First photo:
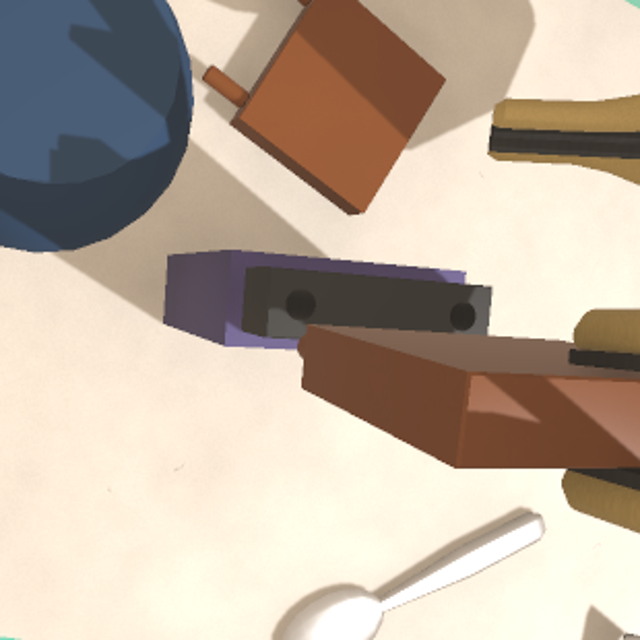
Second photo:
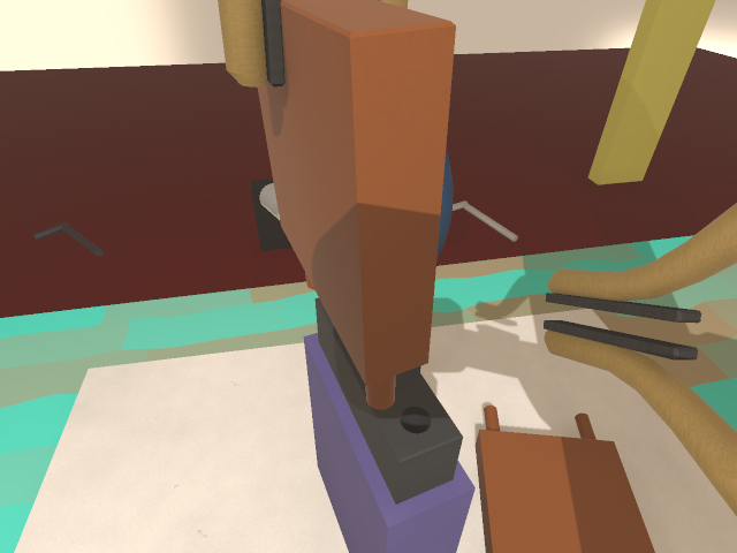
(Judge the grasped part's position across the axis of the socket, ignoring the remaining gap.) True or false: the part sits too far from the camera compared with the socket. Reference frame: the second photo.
False

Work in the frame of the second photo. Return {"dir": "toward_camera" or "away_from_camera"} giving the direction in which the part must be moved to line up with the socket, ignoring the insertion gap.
{"dir": "away_from_camera"}

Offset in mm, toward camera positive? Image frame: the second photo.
2.1 mm

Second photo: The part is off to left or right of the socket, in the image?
Left

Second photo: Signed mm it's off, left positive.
7.8 mm

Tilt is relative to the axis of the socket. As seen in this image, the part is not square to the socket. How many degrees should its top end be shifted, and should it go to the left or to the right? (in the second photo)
2.0 degrees, to the right

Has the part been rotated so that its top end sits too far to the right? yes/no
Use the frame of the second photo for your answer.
no
